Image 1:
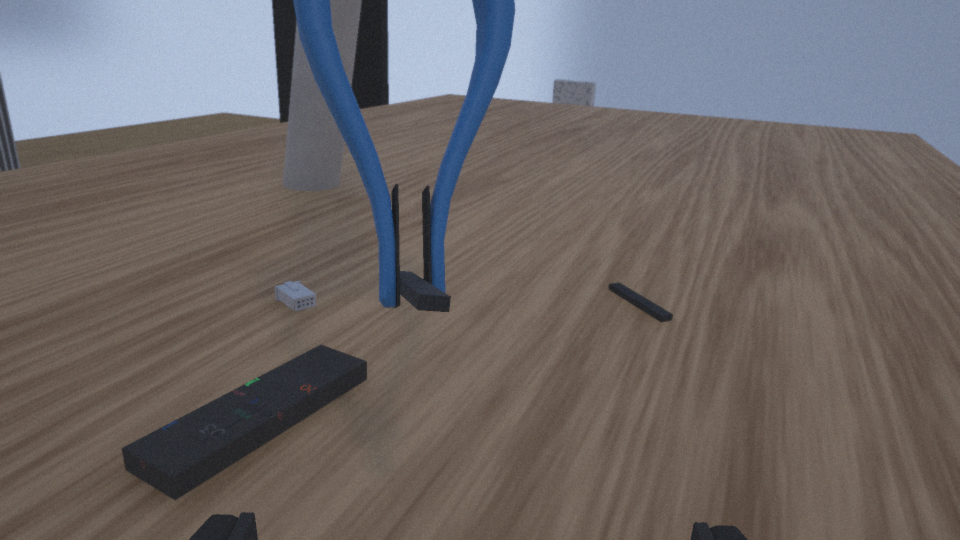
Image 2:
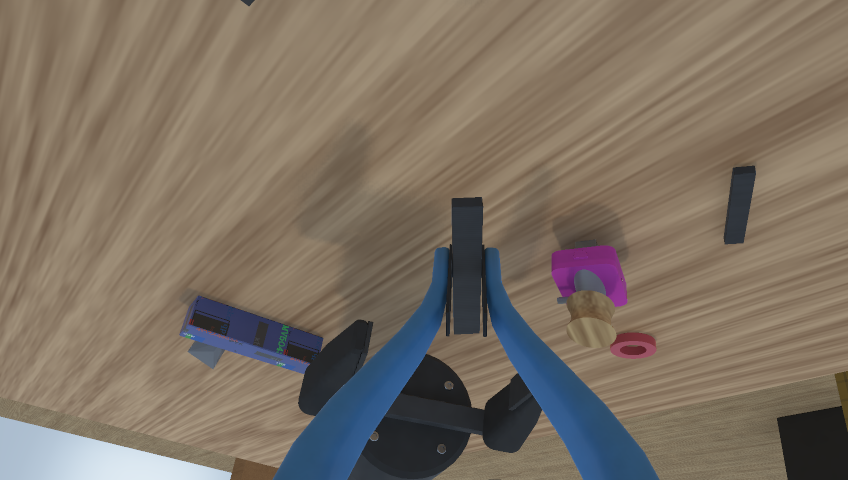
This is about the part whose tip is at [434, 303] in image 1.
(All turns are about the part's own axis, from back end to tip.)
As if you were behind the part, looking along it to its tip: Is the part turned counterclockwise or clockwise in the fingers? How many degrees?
4° counterclockwise
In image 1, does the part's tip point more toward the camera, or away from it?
Toward
